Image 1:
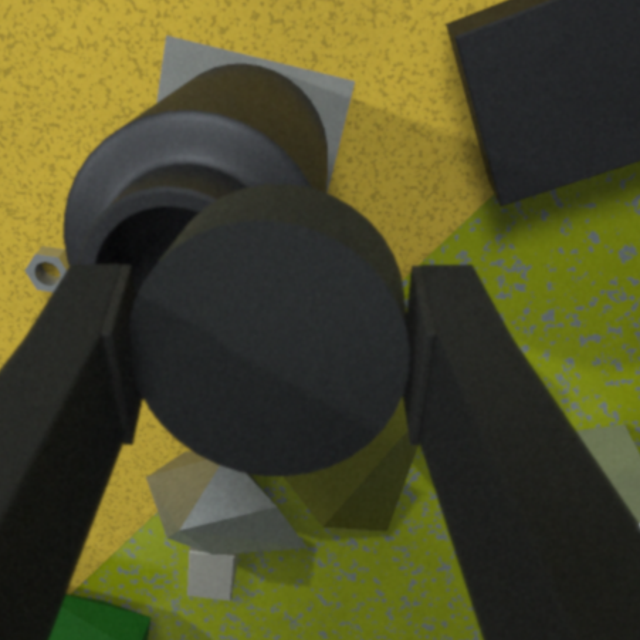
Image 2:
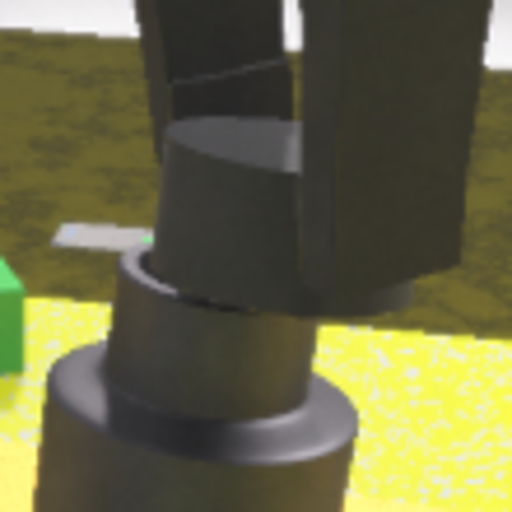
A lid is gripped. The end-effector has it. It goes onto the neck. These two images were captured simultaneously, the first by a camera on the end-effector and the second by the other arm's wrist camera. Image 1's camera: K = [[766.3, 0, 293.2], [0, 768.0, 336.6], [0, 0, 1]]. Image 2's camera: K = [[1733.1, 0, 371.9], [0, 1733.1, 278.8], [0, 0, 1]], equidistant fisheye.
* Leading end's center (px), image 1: x=282, y=303
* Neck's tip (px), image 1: x=173, y=285
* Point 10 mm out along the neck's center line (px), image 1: x=161, y=308
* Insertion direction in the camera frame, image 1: [0.04, -0.42, 0.91]
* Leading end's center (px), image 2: x=281, y=278
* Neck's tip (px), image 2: x=222, y=271
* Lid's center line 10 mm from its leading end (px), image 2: x=290, y=212
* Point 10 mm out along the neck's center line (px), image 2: x=232, y=210
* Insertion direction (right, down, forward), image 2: [-0.17, 0.94, 0.30]
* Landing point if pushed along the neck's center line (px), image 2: x=275, y=315
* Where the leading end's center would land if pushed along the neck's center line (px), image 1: x=284, y=290
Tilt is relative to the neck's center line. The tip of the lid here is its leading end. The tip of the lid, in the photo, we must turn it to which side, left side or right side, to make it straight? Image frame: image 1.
left
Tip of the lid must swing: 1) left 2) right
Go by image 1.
1
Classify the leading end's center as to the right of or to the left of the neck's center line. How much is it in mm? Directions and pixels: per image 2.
8.9 mm right
